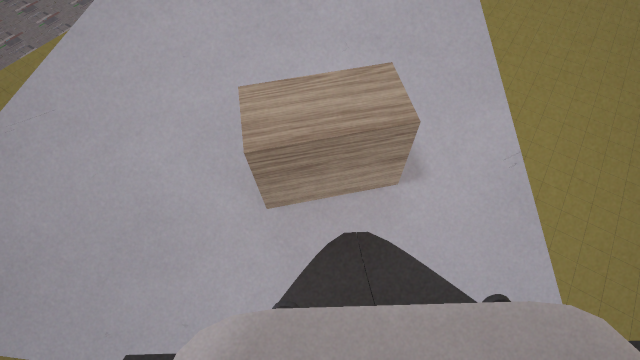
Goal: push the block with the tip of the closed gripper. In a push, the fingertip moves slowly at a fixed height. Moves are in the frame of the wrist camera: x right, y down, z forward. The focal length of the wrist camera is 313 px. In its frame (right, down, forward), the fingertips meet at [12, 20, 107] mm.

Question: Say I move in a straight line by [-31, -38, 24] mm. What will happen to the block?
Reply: It slides, and turns clockwise by about 25° (seen from above).

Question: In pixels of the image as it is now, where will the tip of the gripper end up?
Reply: [276, 137]

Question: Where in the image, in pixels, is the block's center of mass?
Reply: [325, 140]
